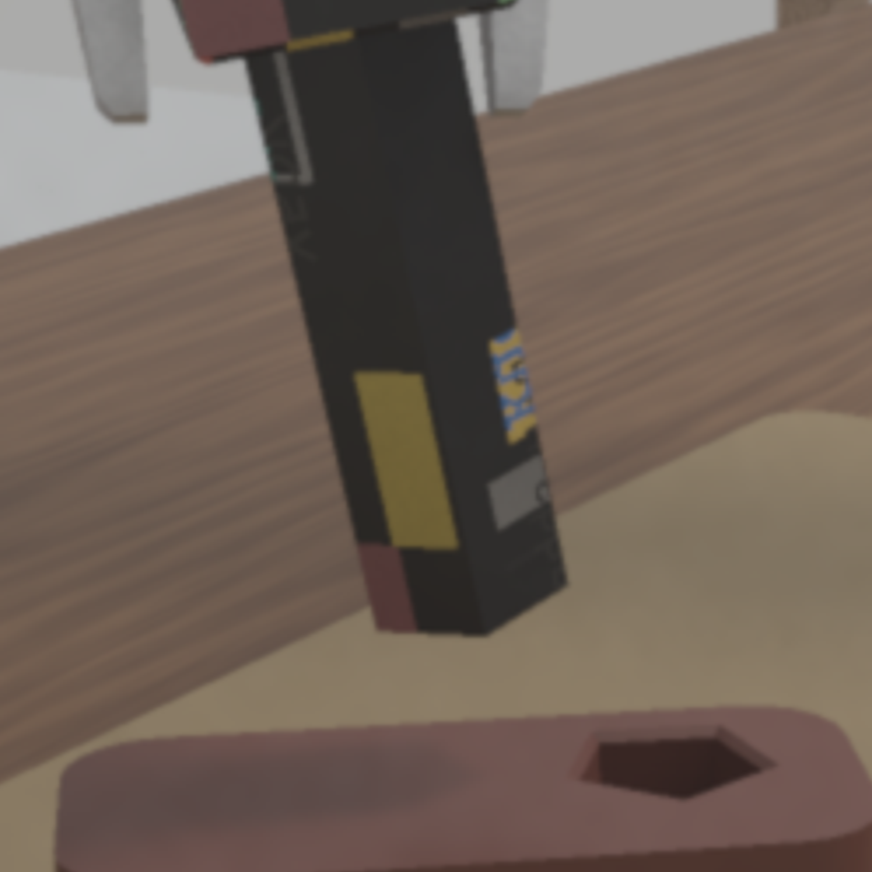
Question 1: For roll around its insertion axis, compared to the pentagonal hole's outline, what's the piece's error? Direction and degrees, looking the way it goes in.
Counterclockwise 4°
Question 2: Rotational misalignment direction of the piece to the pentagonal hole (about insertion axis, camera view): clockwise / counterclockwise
counterclockwise
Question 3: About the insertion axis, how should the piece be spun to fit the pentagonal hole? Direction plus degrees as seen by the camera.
CW 4°
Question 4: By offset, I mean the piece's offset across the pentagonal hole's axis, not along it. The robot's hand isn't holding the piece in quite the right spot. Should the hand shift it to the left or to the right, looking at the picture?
It should shift it to the right.
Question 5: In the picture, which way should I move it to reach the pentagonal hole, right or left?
right
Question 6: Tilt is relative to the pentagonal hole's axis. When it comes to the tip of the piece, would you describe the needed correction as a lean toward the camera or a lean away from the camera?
Toward
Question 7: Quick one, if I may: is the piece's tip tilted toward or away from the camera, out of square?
Away
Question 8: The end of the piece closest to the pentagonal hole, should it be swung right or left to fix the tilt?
It should be swung left.
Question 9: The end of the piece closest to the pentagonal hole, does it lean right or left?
It leans right.
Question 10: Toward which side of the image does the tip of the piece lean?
Right
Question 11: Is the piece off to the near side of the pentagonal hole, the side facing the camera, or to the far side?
near
